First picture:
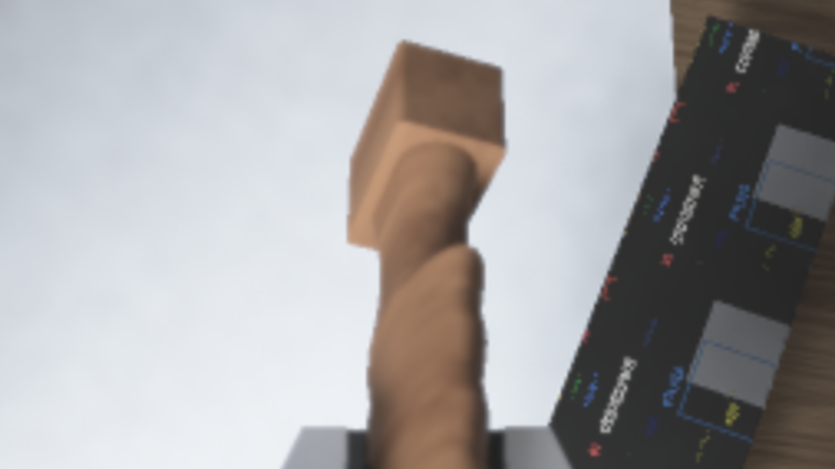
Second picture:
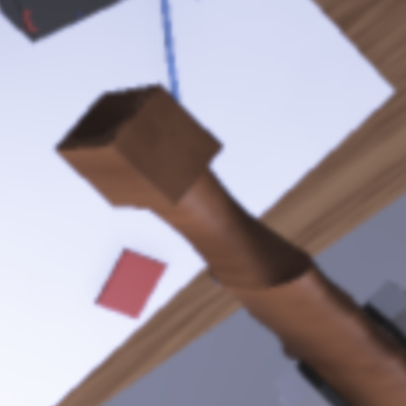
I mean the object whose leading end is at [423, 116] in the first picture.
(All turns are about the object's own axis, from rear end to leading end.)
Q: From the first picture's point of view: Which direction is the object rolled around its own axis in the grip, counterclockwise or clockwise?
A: Clockwise

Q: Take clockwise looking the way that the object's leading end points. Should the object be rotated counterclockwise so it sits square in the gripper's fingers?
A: Yes

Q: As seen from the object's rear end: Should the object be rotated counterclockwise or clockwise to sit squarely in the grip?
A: Counterclockwise

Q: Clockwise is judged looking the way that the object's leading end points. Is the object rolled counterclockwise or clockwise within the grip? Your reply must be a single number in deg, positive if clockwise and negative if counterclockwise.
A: 19
